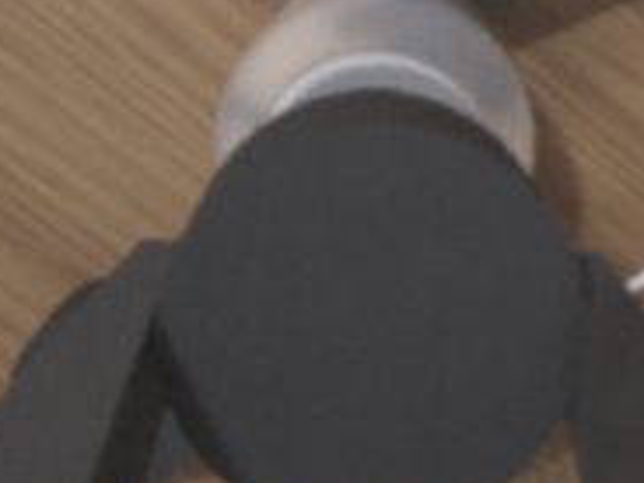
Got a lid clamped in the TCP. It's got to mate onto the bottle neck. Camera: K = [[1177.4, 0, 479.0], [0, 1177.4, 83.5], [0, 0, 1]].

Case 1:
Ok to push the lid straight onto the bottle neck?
Yes. It's lined up and straight, so push it straight on.
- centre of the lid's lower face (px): [372, 268]
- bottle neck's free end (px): [375, 186]
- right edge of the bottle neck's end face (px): [493, 184]
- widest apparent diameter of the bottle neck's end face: 238 px
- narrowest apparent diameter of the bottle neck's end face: 229 px
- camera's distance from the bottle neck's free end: 17.8 cm
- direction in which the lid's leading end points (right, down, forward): [-0.10, -0.16, 0.98]
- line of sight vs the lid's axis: 18°

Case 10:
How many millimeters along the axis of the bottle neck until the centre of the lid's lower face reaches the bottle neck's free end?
Can't tell exactly from nearly end-on: about 35 to 54 mm. A look from the side would settle it.
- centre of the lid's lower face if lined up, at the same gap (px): [373, 268]
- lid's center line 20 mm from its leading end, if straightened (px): [370, 330]
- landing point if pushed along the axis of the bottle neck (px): [374, 187]
